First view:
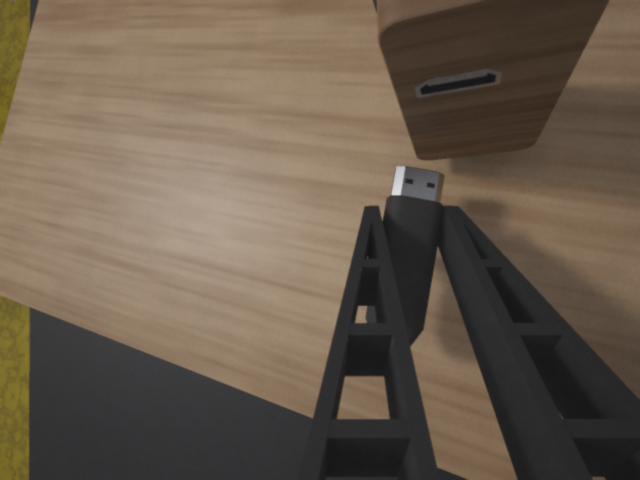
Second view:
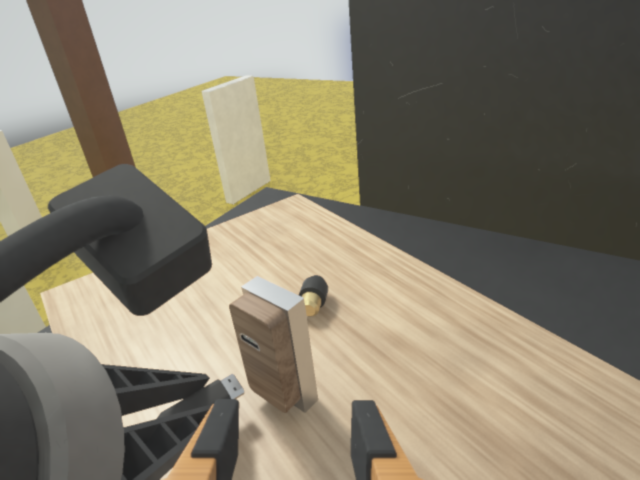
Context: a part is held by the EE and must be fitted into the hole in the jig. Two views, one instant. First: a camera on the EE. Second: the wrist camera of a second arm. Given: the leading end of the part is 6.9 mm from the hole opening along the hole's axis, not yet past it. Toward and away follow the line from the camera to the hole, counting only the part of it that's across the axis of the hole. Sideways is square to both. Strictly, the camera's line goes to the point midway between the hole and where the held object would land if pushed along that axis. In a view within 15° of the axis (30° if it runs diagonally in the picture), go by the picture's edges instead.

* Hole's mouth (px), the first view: (456, 82)
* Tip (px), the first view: (420, 170)
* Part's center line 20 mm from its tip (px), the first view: (408, 238)
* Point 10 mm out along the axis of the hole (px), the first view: (459, 130)
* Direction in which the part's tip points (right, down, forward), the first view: [0.19, -0.98, 0.06]
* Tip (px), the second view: (238, 382)
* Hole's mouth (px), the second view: (249, 341)
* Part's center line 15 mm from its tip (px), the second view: (215, 396)
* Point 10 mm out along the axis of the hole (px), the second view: (235, 351)
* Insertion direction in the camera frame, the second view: [0.65, -0.44, 0.62]
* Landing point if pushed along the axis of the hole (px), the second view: (247, 375)
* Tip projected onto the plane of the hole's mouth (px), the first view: (419, 147)
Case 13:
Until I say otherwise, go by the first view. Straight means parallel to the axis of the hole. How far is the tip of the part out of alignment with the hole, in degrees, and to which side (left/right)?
12 degrees, right
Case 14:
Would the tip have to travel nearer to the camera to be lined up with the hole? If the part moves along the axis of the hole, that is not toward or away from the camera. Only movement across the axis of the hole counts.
Yes
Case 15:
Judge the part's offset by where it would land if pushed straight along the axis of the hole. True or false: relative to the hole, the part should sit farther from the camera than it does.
False
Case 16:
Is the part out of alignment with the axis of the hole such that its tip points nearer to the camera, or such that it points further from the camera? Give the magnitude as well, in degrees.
0 degrees
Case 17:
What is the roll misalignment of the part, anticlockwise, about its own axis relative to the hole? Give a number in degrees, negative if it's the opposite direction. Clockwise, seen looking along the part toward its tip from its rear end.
-20
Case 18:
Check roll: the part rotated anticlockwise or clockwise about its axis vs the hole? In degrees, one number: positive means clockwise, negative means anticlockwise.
20
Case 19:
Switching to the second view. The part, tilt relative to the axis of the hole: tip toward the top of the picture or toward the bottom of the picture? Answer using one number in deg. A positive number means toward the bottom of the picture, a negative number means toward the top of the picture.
9
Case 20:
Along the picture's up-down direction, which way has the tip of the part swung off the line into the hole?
Downward
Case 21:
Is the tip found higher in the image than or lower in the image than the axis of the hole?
Lower
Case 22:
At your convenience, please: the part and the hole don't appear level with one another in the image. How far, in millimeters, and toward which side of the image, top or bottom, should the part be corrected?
Toward the top, 14 mm
